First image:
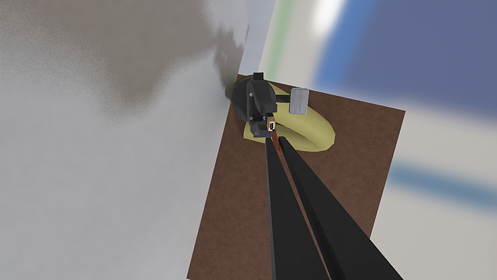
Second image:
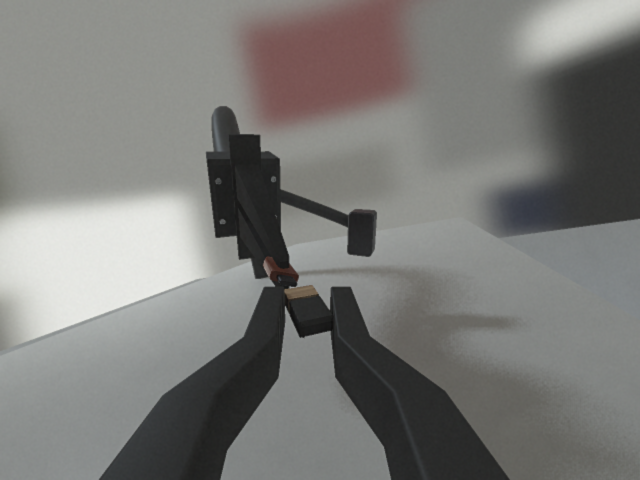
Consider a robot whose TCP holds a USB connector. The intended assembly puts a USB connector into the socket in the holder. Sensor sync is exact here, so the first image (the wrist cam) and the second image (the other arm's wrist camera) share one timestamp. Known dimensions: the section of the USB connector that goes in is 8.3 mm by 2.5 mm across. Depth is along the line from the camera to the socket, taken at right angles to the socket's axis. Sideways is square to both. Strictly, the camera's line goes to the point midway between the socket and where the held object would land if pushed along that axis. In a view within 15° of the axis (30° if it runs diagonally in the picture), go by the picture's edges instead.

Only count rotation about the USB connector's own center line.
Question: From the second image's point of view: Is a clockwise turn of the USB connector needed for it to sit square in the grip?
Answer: No

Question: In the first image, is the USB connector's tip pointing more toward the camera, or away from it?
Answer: Away
